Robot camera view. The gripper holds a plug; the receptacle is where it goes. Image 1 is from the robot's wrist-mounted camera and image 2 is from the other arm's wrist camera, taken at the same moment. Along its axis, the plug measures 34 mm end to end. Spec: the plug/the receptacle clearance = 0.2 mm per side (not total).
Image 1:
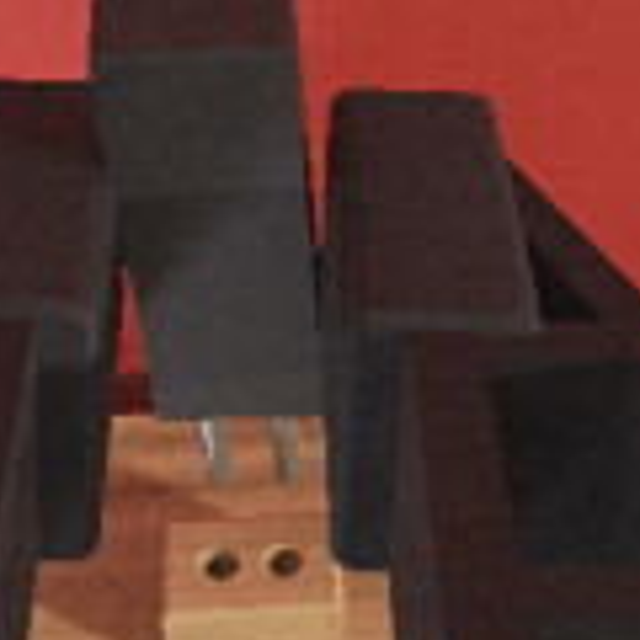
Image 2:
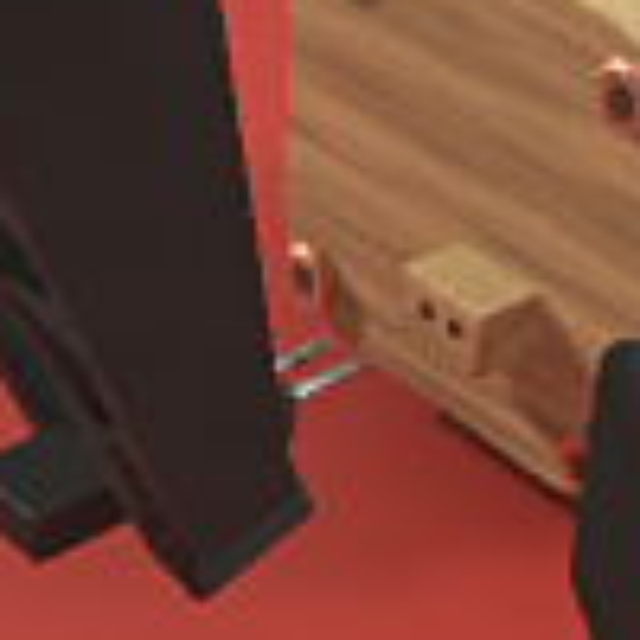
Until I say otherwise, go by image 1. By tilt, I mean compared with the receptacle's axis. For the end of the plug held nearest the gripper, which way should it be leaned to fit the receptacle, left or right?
right
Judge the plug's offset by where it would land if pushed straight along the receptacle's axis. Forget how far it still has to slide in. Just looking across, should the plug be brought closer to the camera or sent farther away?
farther away
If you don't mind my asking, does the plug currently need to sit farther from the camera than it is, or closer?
farther
